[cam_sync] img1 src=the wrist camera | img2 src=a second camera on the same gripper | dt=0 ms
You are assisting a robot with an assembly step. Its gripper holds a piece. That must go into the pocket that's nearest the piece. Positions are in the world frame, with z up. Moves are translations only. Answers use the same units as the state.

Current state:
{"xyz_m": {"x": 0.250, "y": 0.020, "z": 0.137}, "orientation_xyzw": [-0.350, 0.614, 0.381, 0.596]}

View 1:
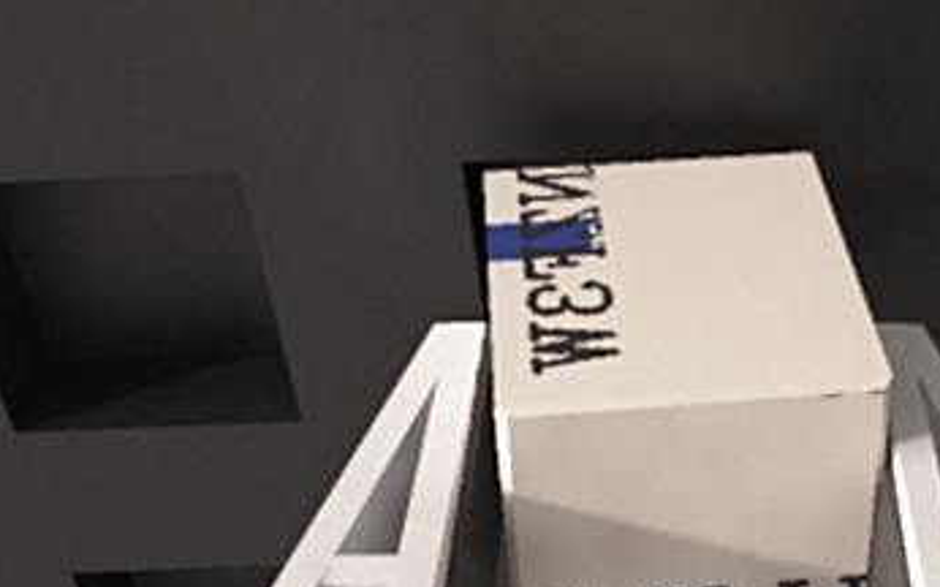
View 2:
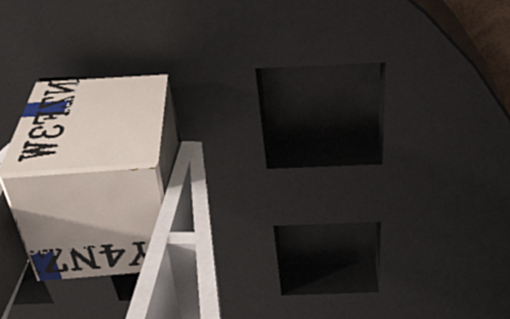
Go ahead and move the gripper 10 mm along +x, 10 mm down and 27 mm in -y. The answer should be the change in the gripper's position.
{"x": 0.010, "y": -0.027, "z": -0.010}
